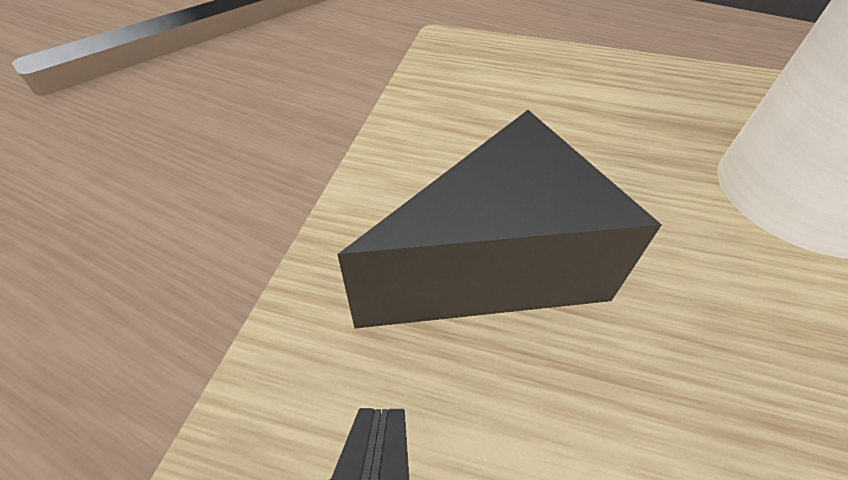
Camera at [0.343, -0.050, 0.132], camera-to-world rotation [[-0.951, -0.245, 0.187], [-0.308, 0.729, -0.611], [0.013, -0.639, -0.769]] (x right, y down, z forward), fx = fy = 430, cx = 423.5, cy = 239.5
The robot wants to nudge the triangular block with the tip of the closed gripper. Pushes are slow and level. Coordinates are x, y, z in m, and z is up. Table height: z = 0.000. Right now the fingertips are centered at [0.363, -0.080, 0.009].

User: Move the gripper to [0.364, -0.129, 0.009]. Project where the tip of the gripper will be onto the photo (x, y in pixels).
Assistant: [430, 285]

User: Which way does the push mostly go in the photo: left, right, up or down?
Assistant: up

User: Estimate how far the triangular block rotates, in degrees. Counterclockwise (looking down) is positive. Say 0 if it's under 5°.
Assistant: -14
